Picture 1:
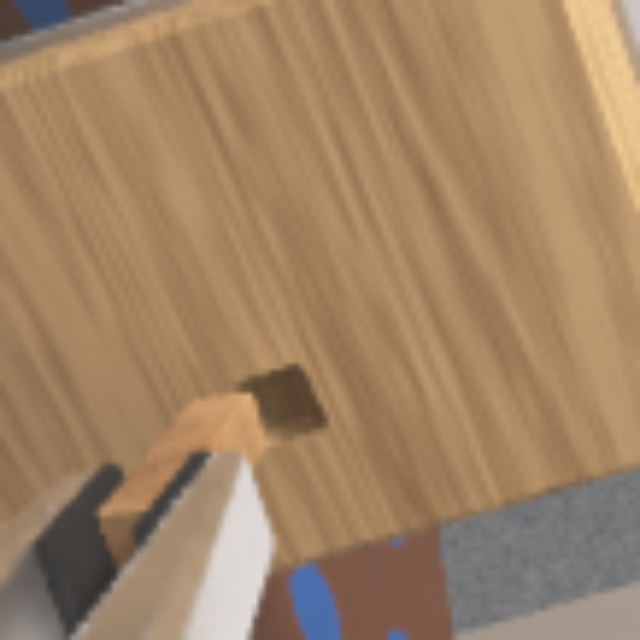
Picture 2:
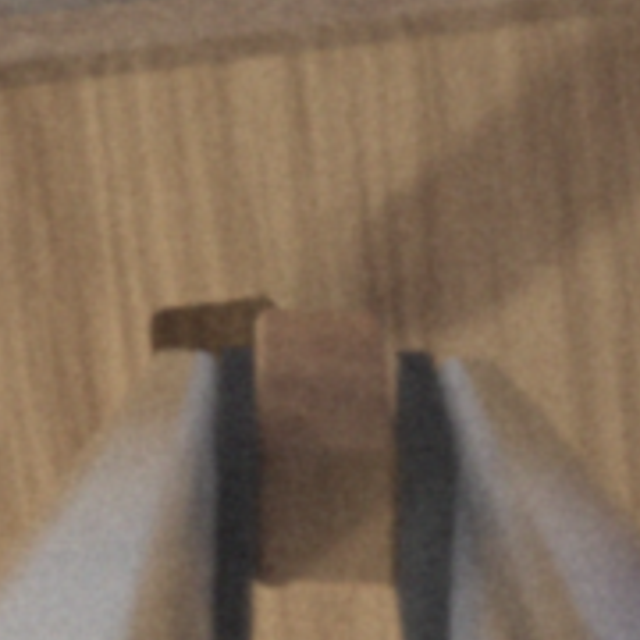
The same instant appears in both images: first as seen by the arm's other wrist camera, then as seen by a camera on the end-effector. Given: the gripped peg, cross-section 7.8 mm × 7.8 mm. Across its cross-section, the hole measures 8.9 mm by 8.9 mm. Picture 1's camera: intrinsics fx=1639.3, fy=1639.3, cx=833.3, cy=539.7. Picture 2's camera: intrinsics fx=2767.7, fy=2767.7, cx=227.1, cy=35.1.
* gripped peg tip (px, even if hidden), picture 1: (230, 424)
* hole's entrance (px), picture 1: (282, 405)
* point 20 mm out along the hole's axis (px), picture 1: (237, 469)
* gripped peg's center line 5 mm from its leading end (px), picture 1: (218, 439)
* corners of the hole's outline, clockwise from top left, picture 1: (232, 383), (300, 362), (330, 427), (264, 447)
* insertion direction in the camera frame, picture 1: [-0.05, -0.43, 0.90]
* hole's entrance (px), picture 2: (222, 367)
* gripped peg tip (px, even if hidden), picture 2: (317, 366)
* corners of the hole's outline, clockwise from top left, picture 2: (147, 309), (280, 293), (297, 423), (164, 439)
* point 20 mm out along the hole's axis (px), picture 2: (218, 451)
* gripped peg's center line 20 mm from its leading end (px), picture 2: (322, 452)
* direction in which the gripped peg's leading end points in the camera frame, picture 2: [0.02, -0.13, 0.99]
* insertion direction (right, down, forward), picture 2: [0.01, -0.13, 0.99]
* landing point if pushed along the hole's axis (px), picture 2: (316, 358)
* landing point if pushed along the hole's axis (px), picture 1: (234, 418)

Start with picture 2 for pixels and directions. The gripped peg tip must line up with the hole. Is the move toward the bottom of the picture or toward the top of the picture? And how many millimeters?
down, 0.6 mm

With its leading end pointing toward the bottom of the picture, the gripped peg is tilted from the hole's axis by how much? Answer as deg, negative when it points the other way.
0

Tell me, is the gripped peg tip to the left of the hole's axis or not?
no

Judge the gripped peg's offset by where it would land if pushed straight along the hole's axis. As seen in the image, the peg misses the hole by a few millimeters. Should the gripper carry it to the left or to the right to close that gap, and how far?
To the left, 6.2 mm

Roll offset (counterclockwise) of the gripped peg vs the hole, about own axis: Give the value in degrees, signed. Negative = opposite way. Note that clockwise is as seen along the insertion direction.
-8

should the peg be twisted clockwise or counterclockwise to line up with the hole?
counterclockwise
